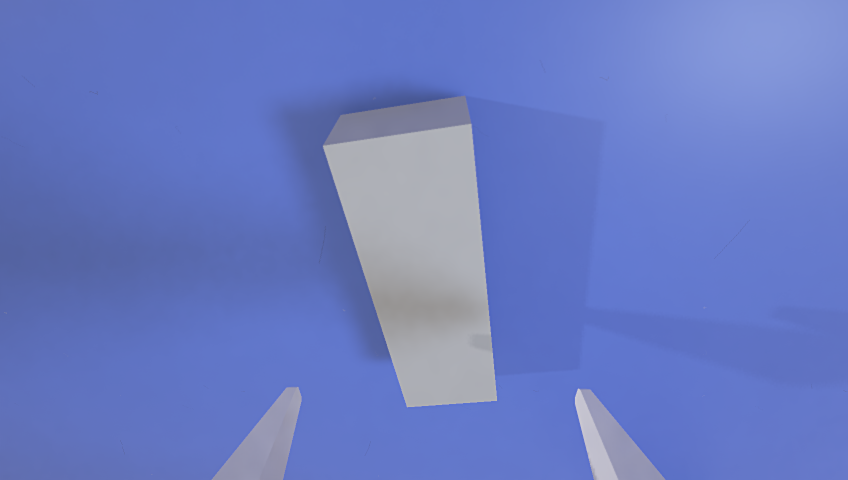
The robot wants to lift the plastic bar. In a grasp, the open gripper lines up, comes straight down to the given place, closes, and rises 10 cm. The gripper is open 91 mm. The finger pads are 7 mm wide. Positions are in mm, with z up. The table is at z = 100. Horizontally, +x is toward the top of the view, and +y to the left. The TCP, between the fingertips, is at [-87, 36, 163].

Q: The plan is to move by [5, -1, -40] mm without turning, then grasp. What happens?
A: It's held firmly, and lifts cleanly.

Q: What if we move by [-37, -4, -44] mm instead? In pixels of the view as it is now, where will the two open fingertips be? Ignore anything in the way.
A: [347, 356] and [540, 357]

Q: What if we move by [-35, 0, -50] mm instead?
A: [340, 342] and [530, 343]

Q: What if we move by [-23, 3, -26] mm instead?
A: [319, 369] and [537, 370]
